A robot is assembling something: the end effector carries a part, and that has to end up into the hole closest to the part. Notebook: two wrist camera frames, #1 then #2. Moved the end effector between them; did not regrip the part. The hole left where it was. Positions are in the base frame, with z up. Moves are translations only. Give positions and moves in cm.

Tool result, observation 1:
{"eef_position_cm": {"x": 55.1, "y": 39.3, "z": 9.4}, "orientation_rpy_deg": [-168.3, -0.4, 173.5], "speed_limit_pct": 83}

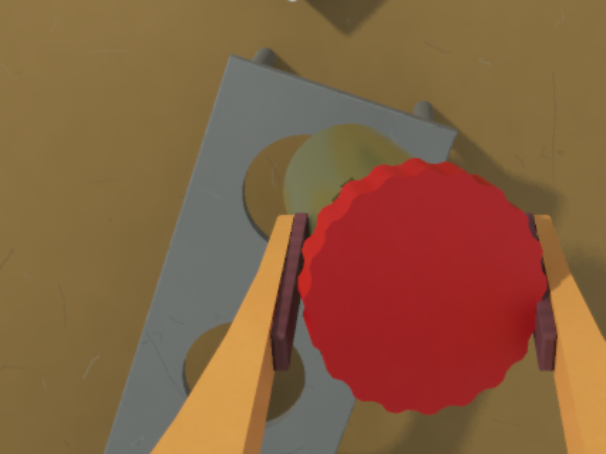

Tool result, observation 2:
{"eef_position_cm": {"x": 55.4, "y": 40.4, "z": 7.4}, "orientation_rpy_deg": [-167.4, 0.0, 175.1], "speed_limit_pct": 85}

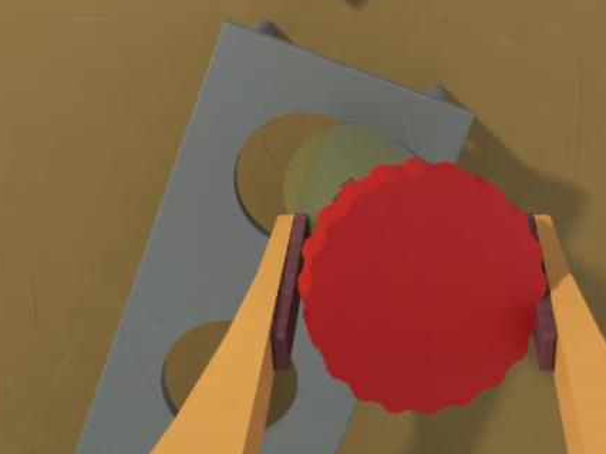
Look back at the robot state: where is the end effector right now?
{"x": 55.4, "y": 40.4, "z": 7.4}
